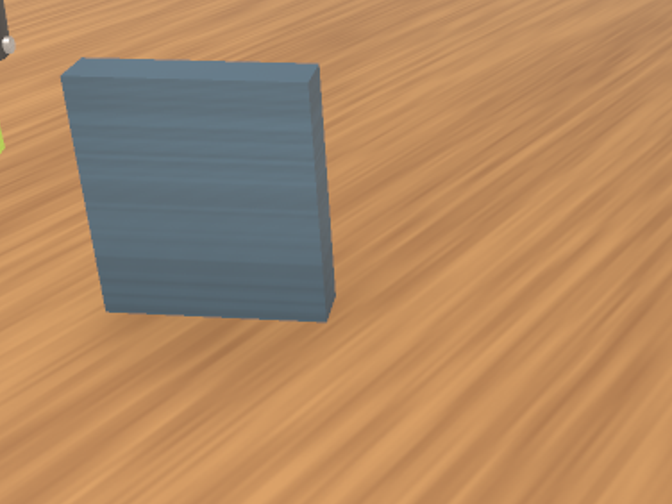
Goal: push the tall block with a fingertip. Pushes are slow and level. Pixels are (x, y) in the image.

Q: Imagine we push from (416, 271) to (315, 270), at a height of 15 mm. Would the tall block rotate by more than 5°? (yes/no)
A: no
